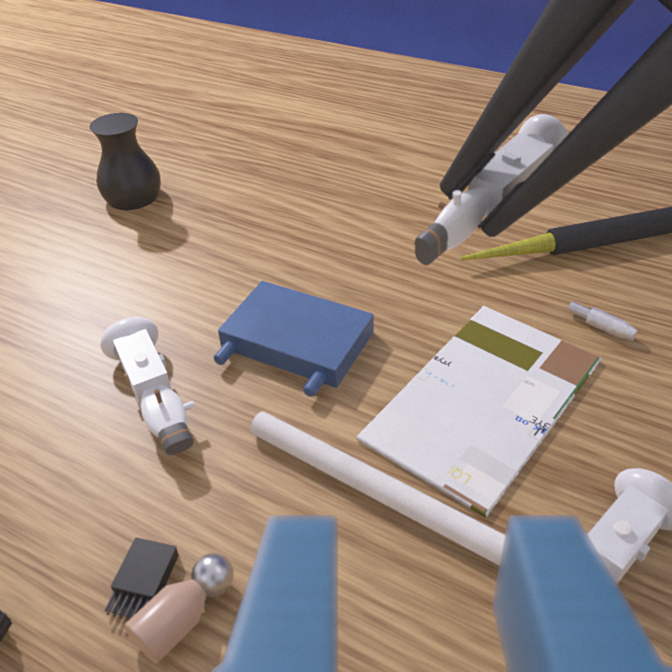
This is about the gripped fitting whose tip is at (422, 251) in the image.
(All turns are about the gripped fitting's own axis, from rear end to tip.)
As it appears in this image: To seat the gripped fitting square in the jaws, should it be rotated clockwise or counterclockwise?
clockwise
